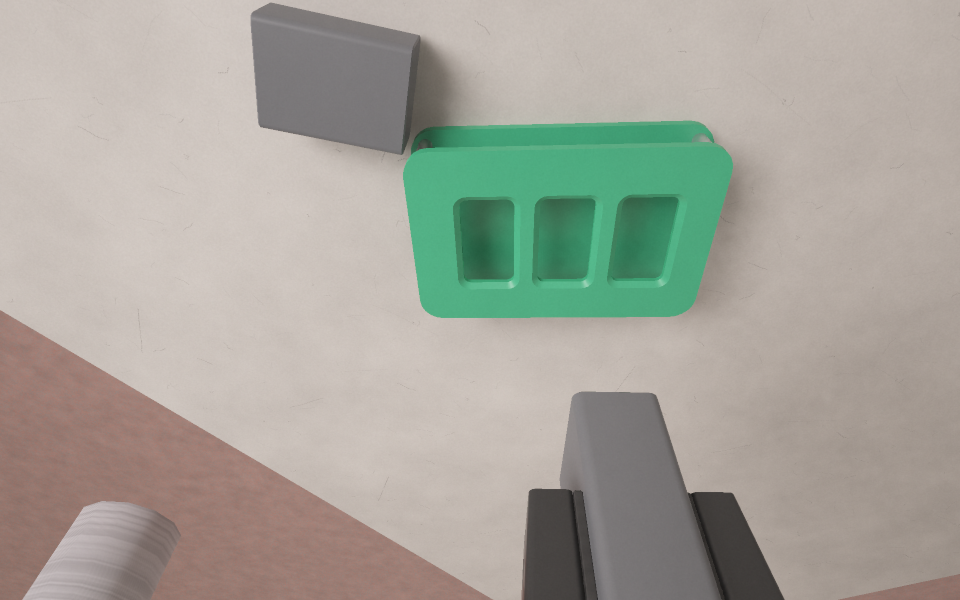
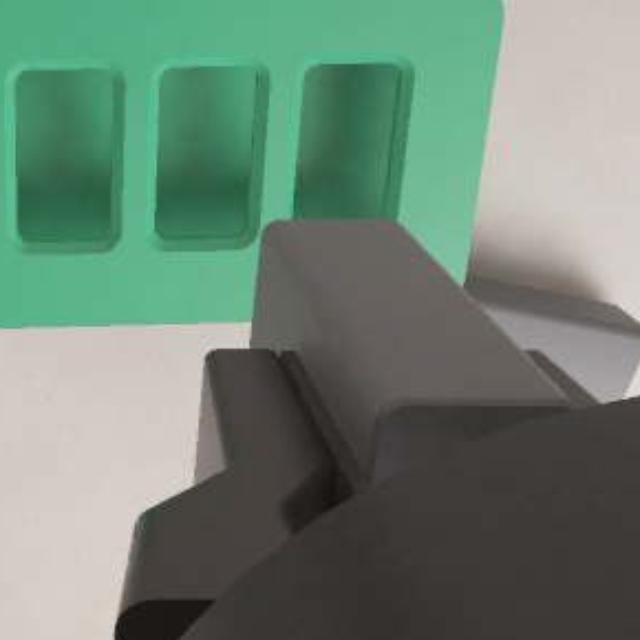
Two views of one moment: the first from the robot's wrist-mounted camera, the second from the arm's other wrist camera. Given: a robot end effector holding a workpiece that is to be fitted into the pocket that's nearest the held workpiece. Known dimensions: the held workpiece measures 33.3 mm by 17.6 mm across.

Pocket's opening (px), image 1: (565, 245)
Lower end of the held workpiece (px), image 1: (604, 440)
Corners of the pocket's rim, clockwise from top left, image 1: (540, 201), (597, 200), (587, 284), (537, 284)
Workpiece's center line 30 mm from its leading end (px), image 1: (631, 579)
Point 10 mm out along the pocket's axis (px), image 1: (568, 261)
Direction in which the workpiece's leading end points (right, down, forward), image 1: [0.03, -0.62, 0.79]
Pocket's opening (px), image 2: (206, 157)
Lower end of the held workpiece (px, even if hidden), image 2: (317, 342)
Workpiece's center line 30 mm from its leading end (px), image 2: (394, 470)
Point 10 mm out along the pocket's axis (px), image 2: (216, 172)
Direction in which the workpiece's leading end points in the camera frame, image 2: [-0.03, -0.41, 0.91]
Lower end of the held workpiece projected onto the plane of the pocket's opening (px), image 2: (202, 162)
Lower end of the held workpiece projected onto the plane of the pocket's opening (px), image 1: (568, 242)
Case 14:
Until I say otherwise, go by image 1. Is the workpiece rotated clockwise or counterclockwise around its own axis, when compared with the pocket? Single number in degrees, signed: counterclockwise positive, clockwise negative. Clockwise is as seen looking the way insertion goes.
-2
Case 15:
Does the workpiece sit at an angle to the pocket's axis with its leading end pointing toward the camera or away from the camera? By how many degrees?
Away, 1°
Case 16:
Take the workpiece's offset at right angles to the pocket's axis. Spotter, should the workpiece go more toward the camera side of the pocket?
No
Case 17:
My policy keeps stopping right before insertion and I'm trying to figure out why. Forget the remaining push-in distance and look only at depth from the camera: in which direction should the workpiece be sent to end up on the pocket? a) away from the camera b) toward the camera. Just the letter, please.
a
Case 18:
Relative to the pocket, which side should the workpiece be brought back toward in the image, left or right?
Left
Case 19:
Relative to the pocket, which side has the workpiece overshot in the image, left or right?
Right
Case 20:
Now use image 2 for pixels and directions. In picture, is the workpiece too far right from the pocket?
No
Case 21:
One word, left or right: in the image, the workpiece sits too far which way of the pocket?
left
